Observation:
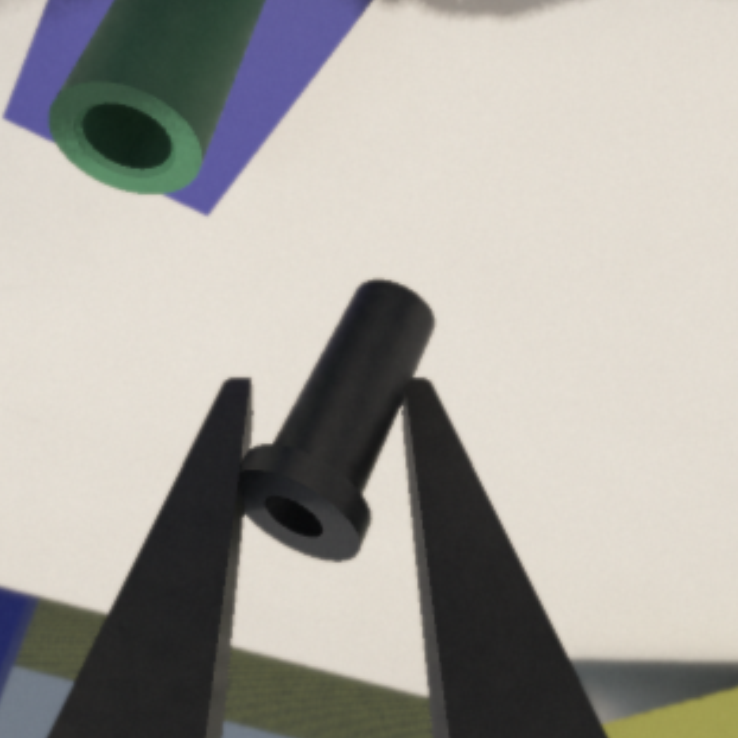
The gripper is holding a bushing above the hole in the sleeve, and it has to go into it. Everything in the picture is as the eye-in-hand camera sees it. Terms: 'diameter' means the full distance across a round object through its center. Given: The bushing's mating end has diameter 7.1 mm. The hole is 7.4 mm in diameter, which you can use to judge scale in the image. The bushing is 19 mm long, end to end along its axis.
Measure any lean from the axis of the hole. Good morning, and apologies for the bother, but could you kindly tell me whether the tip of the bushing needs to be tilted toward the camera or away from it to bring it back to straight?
Toward
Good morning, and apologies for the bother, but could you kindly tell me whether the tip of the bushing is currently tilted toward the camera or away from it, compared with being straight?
Away
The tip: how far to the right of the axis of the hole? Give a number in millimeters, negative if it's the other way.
24.7
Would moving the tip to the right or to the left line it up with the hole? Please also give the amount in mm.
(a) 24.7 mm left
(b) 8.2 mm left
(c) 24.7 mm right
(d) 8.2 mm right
a
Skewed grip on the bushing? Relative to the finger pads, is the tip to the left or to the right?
Right
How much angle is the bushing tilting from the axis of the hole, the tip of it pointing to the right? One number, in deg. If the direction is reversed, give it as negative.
15
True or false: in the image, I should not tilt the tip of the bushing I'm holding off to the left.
False
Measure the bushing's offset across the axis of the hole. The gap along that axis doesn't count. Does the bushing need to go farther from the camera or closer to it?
Closer to the camera, by 5.9 mm.
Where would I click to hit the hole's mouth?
(124, 141)
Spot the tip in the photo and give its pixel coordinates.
(394, 310)
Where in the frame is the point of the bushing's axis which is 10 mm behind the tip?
(345, 409)
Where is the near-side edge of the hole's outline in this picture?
(127, 110)
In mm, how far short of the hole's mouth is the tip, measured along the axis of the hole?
4.1 mm
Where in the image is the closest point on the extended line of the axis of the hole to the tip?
(106, 179)
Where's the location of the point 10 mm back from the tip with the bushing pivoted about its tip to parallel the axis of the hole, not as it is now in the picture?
(376, 425)
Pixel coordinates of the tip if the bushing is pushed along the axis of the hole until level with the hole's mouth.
(400, 270)
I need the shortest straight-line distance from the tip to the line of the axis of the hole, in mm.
25.4
